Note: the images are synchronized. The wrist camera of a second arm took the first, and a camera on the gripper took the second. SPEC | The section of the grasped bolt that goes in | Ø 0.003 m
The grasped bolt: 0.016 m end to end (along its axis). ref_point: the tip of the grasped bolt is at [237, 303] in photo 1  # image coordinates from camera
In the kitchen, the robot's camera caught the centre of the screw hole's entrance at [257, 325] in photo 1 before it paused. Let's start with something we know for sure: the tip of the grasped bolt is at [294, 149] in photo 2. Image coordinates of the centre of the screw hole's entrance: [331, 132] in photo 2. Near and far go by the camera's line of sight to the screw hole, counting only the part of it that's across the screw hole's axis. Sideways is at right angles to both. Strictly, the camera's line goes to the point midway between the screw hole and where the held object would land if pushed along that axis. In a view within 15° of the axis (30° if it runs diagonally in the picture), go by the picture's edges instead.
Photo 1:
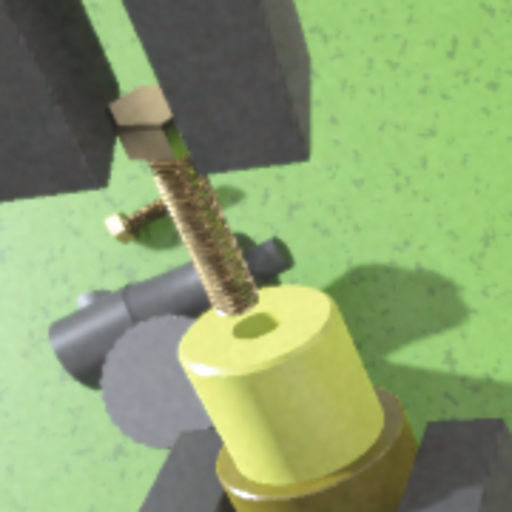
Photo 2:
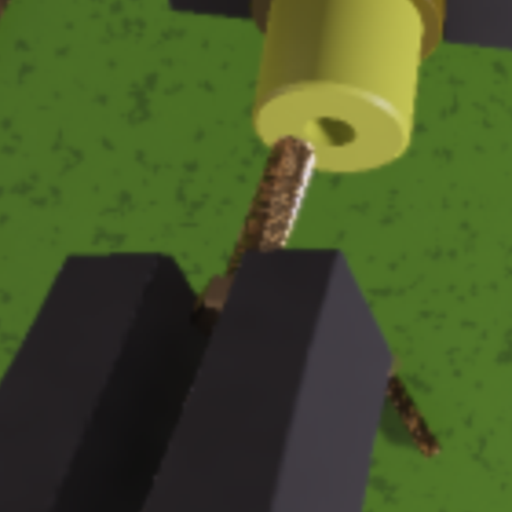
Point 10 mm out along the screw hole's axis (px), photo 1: [199, 206]
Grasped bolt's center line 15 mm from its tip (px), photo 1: [156, 120]
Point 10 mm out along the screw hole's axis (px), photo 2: [314, 246]
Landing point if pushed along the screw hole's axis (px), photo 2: [302, 100]
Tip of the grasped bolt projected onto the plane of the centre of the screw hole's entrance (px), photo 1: [262, 353]
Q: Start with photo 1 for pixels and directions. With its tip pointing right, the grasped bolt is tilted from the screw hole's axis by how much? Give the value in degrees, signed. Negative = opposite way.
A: -2
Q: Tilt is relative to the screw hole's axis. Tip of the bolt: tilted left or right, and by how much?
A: Left by 2°
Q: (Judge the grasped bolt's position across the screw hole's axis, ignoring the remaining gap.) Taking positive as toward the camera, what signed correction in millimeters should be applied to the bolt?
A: -4.0 mm
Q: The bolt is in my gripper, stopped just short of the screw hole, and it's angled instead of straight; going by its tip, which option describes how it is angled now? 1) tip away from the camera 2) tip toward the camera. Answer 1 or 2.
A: 1
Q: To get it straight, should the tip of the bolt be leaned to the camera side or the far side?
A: Lean it 10° to the camera side.
